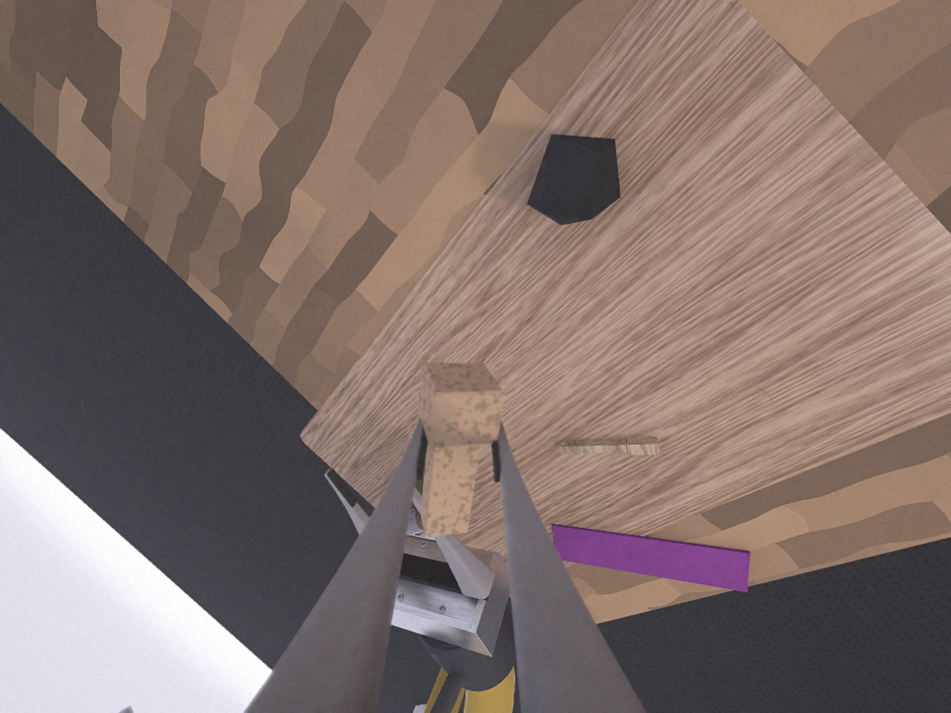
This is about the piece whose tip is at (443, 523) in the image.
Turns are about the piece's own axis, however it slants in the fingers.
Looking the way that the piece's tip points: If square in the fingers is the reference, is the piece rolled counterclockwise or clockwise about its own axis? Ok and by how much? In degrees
counterclockwise, 16°
